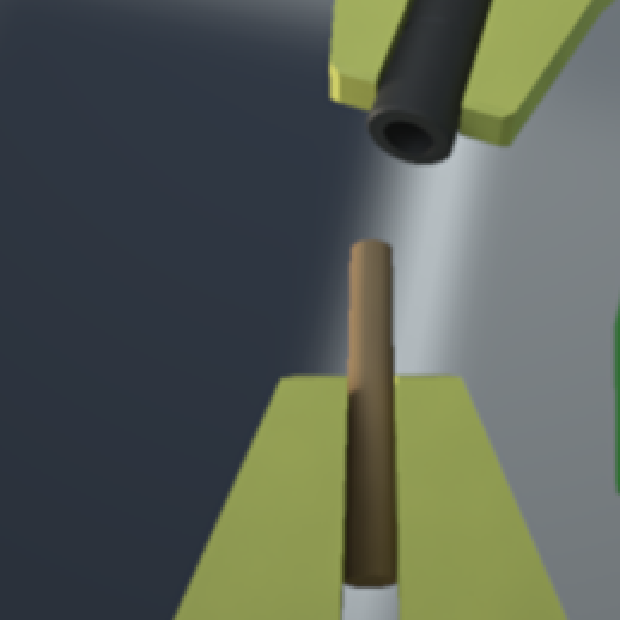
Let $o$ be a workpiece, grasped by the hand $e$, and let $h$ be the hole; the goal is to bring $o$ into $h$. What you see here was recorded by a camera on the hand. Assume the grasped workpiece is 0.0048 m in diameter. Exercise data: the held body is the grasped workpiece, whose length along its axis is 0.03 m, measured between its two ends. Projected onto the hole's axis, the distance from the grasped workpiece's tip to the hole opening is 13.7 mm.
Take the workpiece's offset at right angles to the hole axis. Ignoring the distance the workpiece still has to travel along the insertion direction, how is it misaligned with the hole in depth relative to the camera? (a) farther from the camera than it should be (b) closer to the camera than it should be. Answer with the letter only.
a

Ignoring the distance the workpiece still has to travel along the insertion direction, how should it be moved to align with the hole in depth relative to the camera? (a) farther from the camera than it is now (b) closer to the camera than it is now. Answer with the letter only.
b

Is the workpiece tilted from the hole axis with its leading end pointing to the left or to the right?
Left
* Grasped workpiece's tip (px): [372, 250]
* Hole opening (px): [408, 138]
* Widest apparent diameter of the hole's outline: 54 px
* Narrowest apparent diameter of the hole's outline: 30 px
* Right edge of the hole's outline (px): [433, 148]
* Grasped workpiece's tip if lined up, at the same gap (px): [374, 238]
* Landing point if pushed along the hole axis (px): [406, 151]
